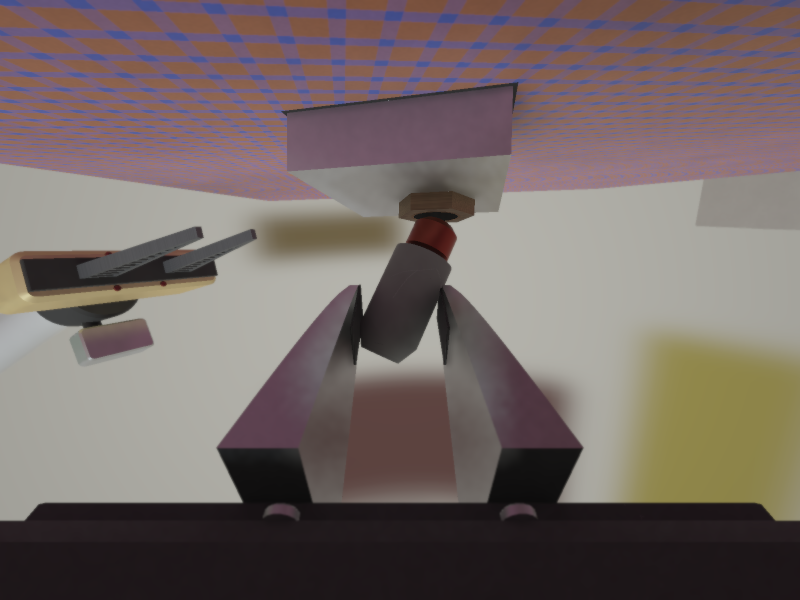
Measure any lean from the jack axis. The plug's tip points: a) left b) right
b

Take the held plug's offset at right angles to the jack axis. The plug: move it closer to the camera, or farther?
Farther

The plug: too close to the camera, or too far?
Too close

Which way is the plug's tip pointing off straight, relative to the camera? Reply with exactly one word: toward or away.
away

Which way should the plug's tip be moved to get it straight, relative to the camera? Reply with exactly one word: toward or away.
toward

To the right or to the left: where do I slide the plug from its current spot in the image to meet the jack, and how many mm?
To the left, 1 mm

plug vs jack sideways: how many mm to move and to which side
1 mm, left

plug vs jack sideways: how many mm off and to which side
1 mm, right
